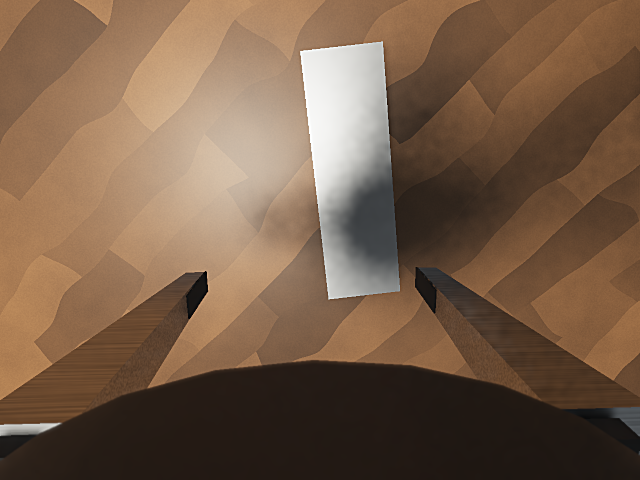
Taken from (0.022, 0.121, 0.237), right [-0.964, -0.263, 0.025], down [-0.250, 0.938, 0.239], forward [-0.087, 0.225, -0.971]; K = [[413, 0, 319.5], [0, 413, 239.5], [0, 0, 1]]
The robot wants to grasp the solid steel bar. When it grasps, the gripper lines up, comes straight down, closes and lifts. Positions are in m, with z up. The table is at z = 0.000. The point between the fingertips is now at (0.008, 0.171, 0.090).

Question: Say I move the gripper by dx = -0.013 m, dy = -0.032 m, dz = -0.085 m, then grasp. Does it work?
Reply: Yes.

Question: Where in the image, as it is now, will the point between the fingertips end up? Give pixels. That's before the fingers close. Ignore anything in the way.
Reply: (347, 181)

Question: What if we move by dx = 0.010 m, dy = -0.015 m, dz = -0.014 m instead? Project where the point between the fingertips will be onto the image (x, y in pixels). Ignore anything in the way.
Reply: (296, 226)

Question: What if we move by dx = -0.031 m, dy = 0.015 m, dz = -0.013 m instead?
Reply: (373, 320)

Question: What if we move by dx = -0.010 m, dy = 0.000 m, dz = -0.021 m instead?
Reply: (335, 268)

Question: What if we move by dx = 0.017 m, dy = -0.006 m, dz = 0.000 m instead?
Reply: (272, 253)

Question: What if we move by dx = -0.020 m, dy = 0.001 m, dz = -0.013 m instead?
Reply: (357, 283)

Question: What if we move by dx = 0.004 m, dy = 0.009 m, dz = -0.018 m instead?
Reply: (297, 282)

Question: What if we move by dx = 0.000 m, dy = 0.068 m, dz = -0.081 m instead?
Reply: (281, 338)
